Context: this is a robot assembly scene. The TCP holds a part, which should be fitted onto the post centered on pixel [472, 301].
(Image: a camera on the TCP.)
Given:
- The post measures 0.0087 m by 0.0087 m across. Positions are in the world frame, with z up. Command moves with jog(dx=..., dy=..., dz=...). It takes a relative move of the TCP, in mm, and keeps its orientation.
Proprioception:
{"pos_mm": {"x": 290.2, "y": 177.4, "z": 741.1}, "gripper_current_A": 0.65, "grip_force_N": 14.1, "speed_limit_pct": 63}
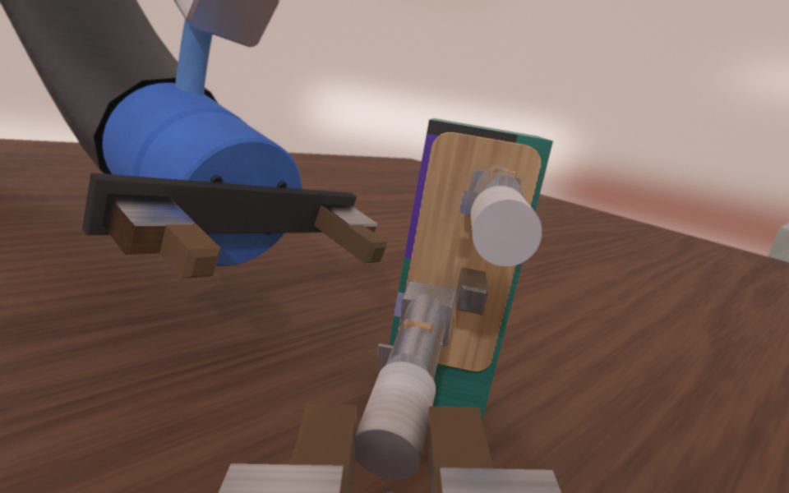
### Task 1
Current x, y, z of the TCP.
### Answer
{"x": 290.2, "y": 177.4, "z": 741.1}
